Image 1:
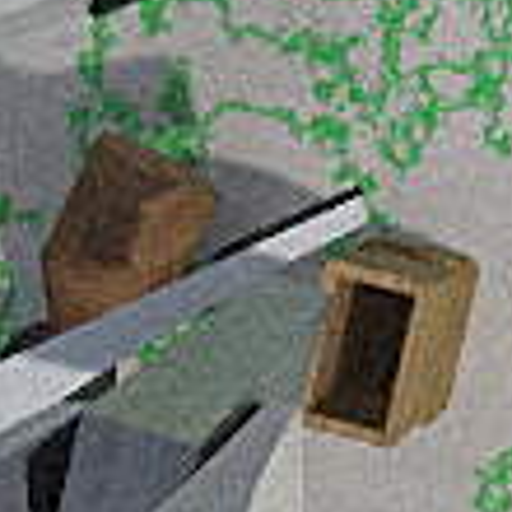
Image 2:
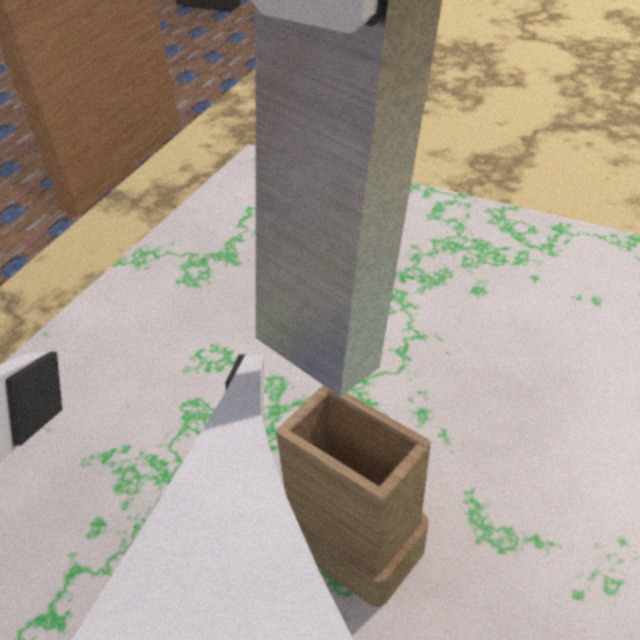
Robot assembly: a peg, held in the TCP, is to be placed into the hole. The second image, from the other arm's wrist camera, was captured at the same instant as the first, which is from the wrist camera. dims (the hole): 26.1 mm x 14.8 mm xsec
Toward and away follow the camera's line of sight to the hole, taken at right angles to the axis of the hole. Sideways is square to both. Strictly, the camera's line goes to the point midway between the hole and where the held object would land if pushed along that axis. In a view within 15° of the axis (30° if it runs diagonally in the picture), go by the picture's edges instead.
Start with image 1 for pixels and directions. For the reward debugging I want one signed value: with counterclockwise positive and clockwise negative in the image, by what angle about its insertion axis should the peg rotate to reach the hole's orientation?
4°

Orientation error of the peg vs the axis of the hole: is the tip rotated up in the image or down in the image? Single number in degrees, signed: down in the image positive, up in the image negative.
-6

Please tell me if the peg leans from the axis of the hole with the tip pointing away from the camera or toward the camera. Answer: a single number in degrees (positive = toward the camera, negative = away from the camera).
-3

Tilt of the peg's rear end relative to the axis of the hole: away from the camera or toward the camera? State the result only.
toward

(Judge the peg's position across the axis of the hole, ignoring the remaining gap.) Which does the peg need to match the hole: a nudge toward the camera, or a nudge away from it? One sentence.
It needs a nudge toward the camera.

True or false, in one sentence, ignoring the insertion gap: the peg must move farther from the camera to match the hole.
False, it must not move farther from the camera.

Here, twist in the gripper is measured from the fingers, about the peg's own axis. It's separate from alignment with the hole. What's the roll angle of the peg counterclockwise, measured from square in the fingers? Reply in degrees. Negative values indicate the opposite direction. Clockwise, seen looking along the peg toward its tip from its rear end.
-17

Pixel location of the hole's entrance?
[359, 355]

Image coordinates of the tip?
[280, 349]

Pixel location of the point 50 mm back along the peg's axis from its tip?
[212, 425]

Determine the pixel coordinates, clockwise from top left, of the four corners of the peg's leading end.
[264, 271], [334, 293], [296, 425], [228, 404]

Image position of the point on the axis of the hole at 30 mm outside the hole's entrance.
[318, 378]

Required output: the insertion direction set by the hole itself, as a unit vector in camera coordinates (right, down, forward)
[0.12, -0.20, 0.97]

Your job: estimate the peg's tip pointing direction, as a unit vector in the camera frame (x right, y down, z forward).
[0.01, -0.28, 0.96]

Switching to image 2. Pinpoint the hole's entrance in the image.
[352, 436]

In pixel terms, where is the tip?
[316, 352]

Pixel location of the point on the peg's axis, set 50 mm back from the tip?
[337, 99]

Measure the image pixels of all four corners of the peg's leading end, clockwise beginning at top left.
[255, 338], [295, 313], [379, 367], [340, 397]

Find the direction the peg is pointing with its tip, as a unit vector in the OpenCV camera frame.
[-0.05, 0.71, 0.70]

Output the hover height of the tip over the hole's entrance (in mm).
31.3 mm

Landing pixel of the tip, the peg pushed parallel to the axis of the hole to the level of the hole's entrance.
[323, 447]

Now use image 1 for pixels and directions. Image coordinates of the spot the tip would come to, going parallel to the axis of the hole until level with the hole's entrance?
[327, 328]

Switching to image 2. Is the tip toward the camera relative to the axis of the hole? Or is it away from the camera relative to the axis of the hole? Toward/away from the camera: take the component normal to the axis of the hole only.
toward

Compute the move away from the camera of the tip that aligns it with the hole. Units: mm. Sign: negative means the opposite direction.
3.1
